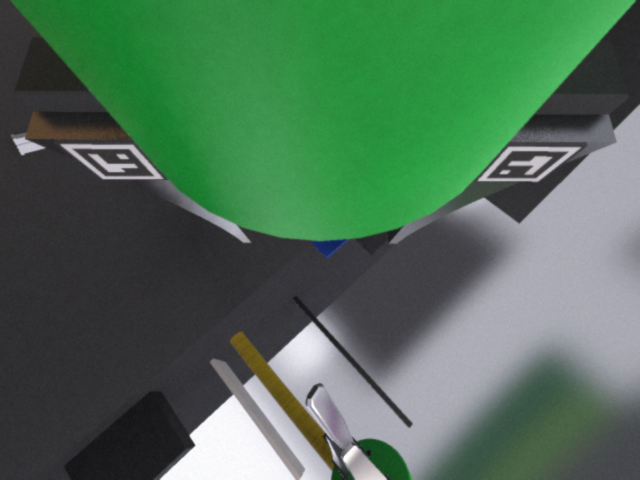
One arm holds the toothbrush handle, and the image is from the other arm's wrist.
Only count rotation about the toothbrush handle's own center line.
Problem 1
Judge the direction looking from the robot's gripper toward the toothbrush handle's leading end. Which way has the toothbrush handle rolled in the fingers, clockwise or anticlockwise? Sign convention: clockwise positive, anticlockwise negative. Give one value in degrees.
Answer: 15
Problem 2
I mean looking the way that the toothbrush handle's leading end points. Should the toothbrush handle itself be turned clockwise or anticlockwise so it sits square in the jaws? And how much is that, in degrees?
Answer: 15 degrees anticlockwise
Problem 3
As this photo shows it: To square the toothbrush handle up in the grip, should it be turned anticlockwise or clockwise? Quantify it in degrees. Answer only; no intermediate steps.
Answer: 15 degrees clockwise
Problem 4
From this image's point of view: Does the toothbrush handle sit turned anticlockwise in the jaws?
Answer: yes
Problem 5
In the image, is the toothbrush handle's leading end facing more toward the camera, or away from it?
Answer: toward
